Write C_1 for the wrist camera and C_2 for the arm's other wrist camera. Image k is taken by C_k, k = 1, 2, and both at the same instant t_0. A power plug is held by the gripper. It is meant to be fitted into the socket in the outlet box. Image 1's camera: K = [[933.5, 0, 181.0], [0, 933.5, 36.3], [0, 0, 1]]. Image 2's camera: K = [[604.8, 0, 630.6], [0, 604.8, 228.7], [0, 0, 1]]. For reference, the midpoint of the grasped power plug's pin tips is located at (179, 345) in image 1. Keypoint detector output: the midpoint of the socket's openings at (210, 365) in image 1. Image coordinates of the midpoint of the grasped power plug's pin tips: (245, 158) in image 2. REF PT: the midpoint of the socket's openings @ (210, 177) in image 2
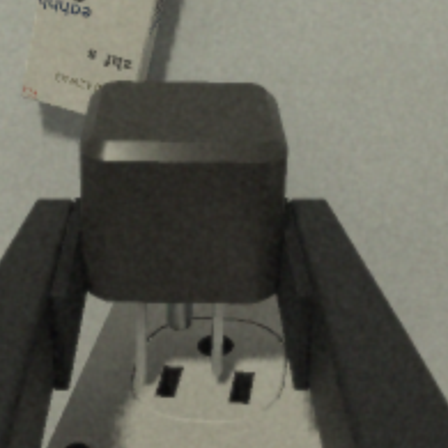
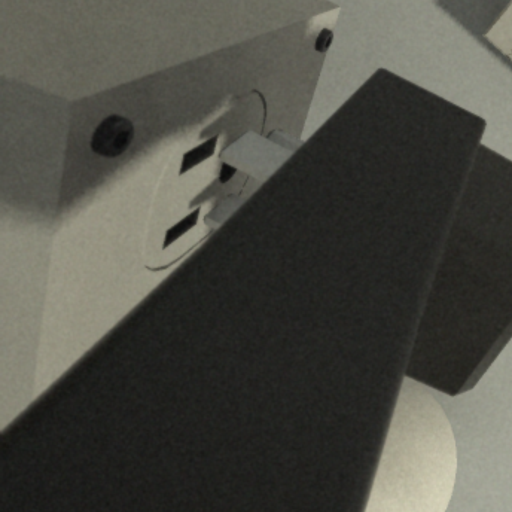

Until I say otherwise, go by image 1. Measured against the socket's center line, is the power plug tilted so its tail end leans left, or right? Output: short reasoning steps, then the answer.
Tip at (179, 345)
30 mm back along its center line: (182, 196)
If it were straight, that would be at (169, 192)
The difference has a component of 12.8 px right
At about 5.97 px/mm, that's 12.8 / 5.97 = 2.1 mm
Its tail end leans asin(2.1 / 30) = 4° that way, so its tip points left
So: right
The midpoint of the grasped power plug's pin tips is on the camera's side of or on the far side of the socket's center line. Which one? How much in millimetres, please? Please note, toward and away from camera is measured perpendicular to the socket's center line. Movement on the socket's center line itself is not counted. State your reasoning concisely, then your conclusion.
Image 1: tip at (179, 345), socket at (210, 365)
Image 2: tip at (245, 158), socket at (210, 177)
Let g be the gap along the axis, d the offset away from image 1's camera, and s the offset to the right in image 1
s ≈ -5.3 mm
In image 1 it looks 3.7 mm out along the axis: 0.8 g + 0.6 d + 0.01 s = 3.7
In image 2 it looks -4.5 mm across the axis (down is positive): -0.72 d + 0.69 s = -4.5
Solving: g = 3.8 mm, d = 1.2 mm
So: far side, 1.2 mm
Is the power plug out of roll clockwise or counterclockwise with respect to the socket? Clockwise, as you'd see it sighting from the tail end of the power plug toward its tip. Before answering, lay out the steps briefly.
Across its tip, its midline runs from (139, 344) to (219, 345)
Matched to the socket, that would run from (140, 339) to (218, 350)
So it's rolled about 11° counterclockwise
So: counterclockwise
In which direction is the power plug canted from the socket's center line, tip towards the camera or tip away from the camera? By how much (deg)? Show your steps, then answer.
If it were straight, the power plug would be seen about 55° from end-on
It's seen about 52° from end-on
Its tail end leans 55 - 52 = 3° towards the camera, so its tip points away from the camera
So: away, 3 degrees
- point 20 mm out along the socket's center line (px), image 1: (204, 266)
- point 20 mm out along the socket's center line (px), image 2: (344, 231)
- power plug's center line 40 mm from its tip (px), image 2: (489, 281)
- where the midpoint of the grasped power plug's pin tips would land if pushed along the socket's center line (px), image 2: (218, 147)
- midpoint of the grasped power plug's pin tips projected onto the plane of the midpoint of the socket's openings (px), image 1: (180, 363)
